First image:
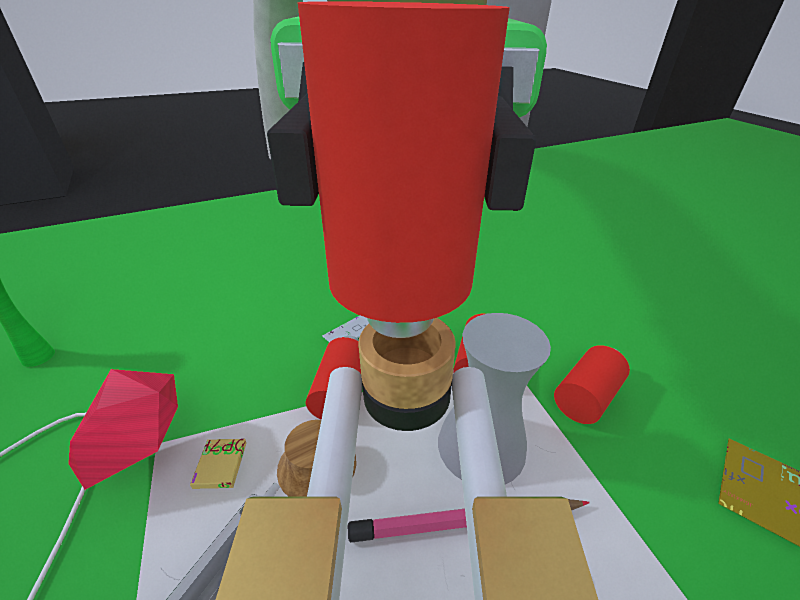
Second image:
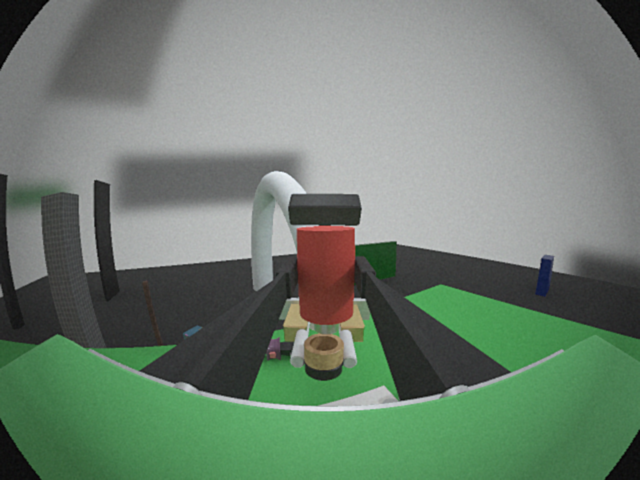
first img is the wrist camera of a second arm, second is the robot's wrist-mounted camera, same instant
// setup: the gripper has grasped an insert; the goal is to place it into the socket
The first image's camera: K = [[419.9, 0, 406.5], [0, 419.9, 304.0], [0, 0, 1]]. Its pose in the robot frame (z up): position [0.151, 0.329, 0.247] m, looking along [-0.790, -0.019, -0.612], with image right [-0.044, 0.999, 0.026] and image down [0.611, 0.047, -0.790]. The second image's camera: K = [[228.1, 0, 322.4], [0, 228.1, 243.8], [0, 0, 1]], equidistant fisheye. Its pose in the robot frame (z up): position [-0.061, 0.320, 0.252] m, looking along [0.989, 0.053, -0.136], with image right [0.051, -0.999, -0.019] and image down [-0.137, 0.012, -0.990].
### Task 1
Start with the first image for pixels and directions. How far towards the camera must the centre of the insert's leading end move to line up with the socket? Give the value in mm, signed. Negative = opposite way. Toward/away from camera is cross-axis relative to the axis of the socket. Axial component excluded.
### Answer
-2.4

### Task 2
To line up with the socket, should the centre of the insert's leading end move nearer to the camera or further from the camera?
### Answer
further

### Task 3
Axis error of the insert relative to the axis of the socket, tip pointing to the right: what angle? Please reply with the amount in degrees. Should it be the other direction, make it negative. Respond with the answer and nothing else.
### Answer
-1

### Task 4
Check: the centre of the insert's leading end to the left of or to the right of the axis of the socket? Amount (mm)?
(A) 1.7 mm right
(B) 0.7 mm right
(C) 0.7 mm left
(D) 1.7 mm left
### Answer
D

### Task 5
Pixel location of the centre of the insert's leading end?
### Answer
(400, 316)

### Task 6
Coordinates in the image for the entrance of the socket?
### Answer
(407, 339)

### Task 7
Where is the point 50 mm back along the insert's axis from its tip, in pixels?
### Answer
(402, 99)

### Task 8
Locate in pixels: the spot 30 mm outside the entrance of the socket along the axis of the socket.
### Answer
(407, 241)

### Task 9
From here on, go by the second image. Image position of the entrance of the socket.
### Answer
(323, 342)

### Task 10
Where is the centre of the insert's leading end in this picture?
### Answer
(326, 328)

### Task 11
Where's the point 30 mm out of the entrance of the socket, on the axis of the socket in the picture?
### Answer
(324, 301)

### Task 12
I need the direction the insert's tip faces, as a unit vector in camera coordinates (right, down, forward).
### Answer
[0.01, 0.99, 0.15]

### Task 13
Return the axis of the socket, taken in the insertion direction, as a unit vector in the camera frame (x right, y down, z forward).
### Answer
[-0.01, 0.99, 0.14]

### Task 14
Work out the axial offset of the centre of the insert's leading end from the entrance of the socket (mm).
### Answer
9.9 mm

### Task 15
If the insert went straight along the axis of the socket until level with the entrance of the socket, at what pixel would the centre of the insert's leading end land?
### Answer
(326, 341)

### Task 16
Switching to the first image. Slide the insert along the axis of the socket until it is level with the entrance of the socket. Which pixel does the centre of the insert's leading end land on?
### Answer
(400, 345)

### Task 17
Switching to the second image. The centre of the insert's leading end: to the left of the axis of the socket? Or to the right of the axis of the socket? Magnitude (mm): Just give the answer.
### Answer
right, 1.7 mm

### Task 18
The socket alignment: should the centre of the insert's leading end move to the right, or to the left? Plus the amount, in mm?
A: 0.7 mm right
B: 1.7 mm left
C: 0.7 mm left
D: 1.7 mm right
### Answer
B
